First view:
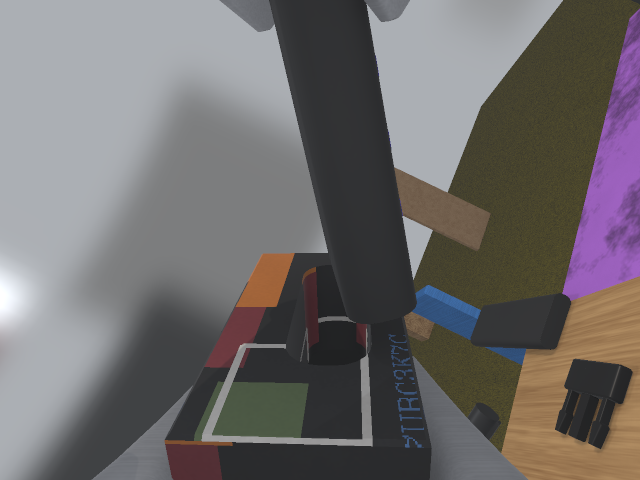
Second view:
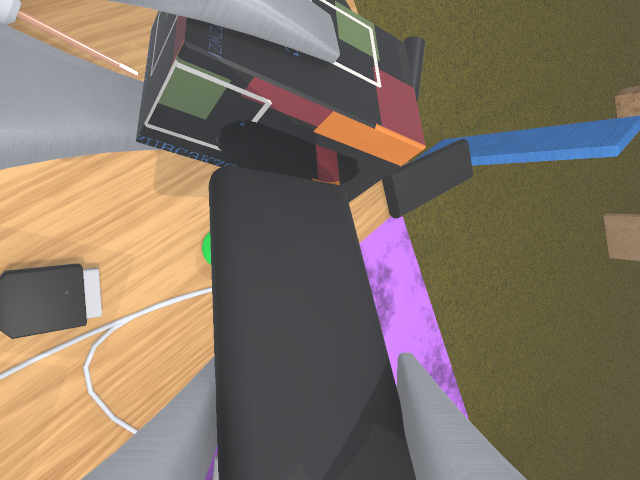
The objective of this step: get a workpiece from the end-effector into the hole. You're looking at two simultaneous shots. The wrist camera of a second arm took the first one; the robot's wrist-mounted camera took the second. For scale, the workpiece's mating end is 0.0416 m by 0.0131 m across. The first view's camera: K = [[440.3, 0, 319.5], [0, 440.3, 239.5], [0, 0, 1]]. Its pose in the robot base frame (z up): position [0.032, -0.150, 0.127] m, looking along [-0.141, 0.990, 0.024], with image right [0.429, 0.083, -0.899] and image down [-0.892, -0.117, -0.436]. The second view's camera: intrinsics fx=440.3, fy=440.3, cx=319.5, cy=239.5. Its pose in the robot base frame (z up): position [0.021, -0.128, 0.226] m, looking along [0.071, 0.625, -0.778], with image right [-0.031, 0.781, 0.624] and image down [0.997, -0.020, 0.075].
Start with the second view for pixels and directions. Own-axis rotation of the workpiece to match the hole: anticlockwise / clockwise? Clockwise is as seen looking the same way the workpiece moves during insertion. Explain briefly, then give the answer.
Across its tip, its midline runs from (210, 178) to (342, 200)
Matched to the hole, that would run from (213, 170) to (336, 207)
So it's rolled about 9° anticlockwise
Final answer: clockwise
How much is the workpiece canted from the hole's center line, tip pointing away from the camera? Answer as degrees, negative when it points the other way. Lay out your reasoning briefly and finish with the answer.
If it were straight, the workpiece would be seen about 59° from end-on
It's seen about 50° from end-on
Its back end leans 59 - 50 = 9° nearer to the camera, so its tip points further from the camera
Final answer: 9
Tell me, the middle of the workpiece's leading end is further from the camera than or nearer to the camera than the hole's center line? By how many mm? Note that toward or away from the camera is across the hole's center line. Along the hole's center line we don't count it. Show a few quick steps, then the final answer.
The second view: tip at (280, 190), hole at (292, 157)
The first view: tip at (365, 274), hole at (332, 304)
Let g be the gap along the axis, d the offset away from the second view's camera, and s the offset to the right in the second view
s ≈ -3.9 mm
In the second view it looks 9.6 mm out along the axis: 0.81 g + 0.58 d + 0.01 s = 9.6
In the first view it looks 7.5 mm across the axis (right is positive): 0.88 d - 0.48 s = 7.5
Solving: g = 7.3 mm, d = 6.4 mm
Final answer: further, 6.4 mm
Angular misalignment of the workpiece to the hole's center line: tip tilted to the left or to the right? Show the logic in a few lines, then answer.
Tip at (280, 190)
50 mm back along its center line: (305, 352)
If it were straight, that would be at (285, 363)
The difference has a component of 19.8 px to the right
At about 4.16 px/mm, that's 19.8 / 4.16 = 4.8 mm
Its back end leans asin(4.8 / 50) = 6° that way, so its tip points to the left
Final answer: left
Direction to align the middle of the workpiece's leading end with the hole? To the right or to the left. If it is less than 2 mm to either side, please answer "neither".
right
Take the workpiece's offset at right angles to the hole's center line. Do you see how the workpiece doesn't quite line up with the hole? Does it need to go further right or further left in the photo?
It needs to go further right.
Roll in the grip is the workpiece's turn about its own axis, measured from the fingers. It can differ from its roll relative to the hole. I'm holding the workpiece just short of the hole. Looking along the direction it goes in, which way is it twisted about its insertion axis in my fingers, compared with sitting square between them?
Clockwise
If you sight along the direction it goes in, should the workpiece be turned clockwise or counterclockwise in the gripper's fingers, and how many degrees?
Counterclockwise, 26 degrees
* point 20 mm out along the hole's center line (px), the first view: (329, 219)
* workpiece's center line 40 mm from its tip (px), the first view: (326, 84)
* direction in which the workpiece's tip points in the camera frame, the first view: [0.22, 0.92, 0.32]
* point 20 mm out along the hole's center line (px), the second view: (295, 218)
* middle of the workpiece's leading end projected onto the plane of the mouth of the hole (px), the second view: (280, 169)
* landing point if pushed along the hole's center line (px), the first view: (365, 304)
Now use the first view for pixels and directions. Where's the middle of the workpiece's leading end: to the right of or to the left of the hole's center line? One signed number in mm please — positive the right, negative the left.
7.5
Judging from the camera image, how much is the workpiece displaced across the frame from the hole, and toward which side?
7.5 mm toward the right
